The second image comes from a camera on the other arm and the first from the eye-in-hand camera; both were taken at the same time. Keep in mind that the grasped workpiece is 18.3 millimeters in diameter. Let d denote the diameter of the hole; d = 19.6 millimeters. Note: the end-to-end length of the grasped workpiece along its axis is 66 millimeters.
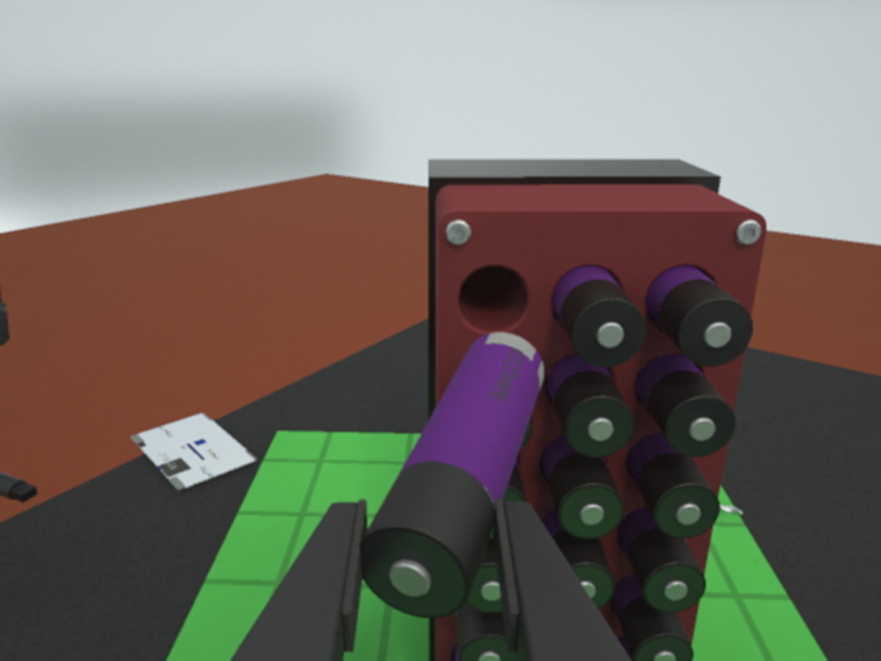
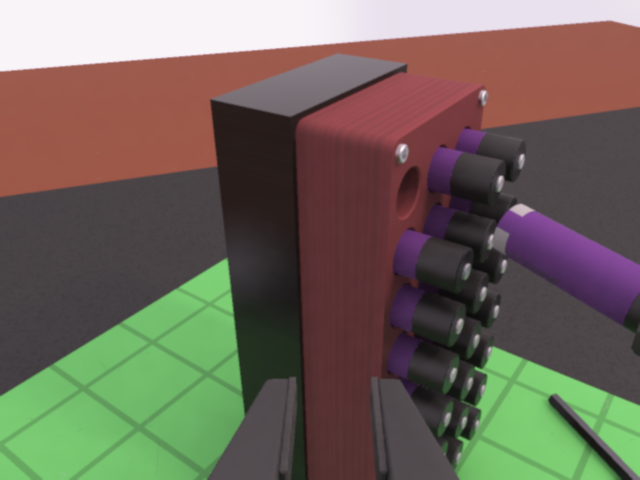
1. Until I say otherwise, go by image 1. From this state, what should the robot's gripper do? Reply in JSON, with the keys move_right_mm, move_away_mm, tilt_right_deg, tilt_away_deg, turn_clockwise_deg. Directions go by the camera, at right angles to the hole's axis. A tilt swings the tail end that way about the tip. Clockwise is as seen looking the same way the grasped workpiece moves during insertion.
{"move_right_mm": 1.5, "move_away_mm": -2.3, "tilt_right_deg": 19, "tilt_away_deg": 0, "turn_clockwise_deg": 0}
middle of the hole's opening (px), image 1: (493, 300)
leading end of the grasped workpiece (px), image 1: (504, 367)
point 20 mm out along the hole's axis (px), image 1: (500, 326)
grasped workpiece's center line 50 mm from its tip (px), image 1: (440, 509)
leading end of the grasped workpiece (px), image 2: (508, 227)
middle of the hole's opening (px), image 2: (409, 193)
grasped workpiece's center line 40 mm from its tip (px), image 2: (614, 286)
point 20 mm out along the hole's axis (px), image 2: (458, 206)
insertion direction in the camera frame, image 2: [-0.84, -0.27, 0.48]
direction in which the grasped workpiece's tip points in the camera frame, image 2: [-0.62, -0.46, 0.63]
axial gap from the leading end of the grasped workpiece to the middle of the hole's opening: 39.4 mm
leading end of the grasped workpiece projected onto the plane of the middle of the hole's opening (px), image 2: (407, 199)
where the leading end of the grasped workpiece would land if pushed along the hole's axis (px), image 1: (490, 309)
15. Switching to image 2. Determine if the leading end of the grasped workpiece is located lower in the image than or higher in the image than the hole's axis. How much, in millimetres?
lower, 2.7 mm
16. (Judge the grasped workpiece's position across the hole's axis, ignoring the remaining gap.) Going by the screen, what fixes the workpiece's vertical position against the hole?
Bring it higher
